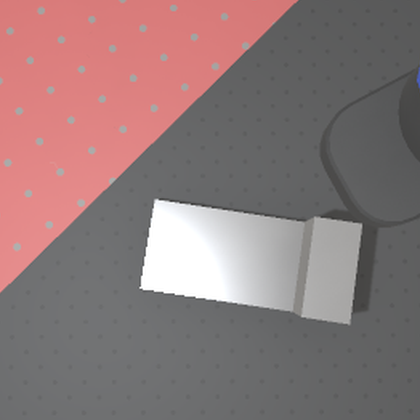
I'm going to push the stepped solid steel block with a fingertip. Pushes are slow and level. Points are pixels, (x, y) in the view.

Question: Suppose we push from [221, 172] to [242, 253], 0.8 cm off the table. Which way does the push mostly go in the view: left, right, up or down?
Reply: down

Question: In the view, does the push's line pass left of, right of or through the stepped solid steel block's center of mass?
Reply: Left of it

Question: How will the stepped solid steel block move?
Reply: It slides, and turns counterclockwise by about 30° (seen from above).
